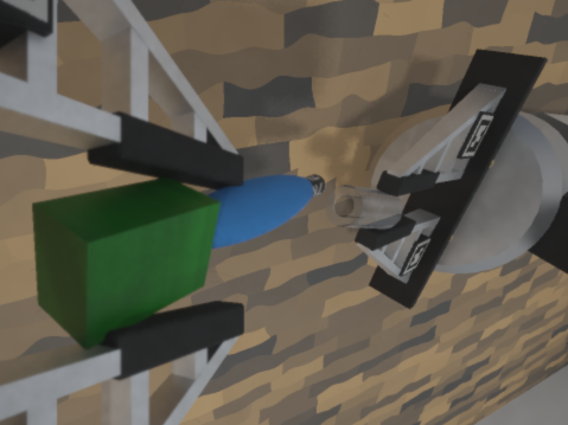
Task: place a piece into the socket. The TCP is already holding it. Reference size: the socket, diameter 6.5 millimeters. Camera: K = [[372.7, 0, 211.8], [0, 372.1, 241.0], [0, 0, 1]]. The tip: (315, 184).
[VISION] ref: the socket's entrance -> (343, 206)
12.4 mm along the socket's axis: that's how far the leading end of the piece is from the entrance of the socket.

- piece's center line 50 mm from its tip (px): (197, 227)
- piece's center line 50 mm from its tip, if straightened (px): (158, 160)
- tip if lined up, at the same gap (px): (317, 203)
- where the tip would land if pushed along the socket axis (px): (341, 188)
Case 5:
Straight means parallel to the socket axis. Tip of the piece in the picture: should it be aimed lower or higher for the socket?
lower
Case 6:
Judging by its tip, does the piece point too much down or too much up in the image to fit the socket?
up
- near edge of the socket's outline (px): (353, 207)
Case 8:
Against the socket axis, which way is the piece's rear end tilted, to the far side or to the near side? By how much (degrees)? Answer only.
near side, 14°
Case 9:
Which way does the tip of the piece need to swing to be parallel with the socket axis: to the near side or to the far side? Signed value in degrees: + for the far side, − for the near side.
-14
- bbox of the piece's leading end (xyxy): [305, 174, 325, 195]
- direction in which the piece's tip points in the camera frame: [0.63, -0.27, 0.73]
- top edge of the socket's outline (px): (345, 195)
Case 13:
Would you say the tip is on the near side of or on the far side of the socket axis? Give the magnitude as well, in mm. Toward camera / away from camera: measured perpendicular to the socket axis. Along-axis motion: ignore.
far side, 2 mm
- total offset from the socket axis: 5 mm
